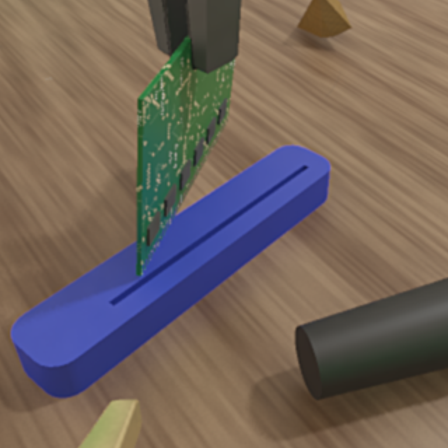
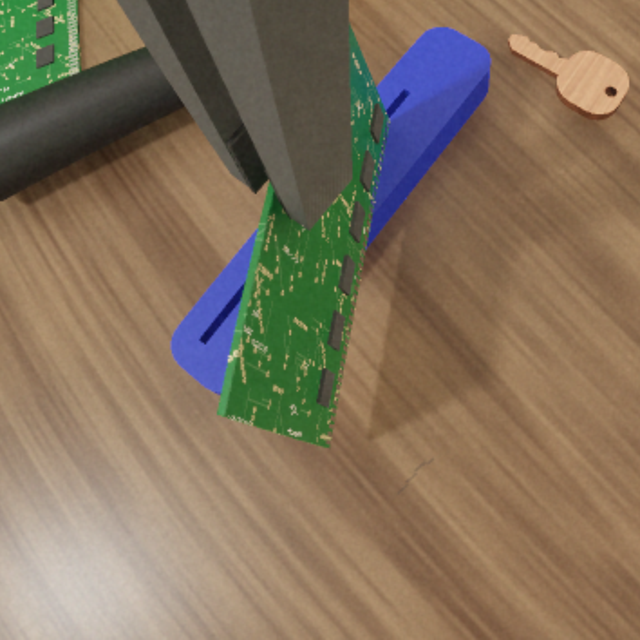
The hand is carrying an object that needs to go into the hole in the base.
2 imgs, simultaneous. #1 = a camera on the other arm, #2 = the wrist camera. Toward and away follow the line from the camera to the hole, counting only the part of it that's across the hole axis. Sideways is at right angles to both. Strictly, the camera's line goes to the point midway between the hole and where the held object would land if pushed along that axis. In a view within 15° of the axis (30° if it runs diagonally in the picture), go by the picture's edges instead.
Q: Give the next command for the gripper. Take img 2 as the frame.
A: Tilt the object's back end 6° to the right and 4° toward the viewer, pivoting on its bottom. Roll it 27° clockwise, as seen from its back end. Shift the object 5.4 mm to the left and 23.2 mm away from the viewer. Then push it straight in.
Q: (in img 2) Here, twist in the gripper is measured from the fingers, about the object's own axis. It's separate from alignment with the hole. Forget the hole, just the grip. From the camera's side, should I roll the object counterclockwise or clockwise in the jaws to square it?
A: clockwise
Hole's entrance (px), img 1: (221, 226)
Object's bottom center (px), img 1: (188, 187)
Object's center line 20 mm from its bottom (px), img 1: (192, 142)
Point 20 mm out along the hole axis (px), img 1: (219, 179)
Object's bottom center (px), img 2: (358, 275)
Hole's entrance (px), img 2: (308, 210)
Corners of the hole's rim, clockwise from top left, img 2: (401, 92), (407, 96), (208, 340), (202, 335)
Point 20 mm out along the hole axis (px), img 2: (294, 180)
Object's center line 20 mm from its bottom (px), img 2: (338, 249)
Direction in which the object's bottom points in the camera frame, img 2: [0.17, 0.39, 0.90]
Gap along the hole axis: 0.6 mm
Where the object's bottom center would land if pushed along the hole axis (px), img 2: (358, 275)
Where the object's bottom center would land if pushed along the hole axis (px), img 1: (188, 188)
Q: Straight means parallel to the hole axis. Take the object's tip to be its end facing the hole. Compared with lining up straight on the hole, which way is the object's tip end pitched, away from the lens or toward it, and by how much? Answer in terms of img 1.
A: Away from the lens, 2°
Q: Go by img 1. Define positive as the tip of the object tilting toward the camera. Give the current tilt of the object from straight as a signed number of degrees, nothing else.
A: -2
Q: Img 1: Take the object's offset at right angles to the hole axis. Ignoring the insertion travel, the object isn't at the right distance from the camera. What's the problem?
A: It's too far from the camera.
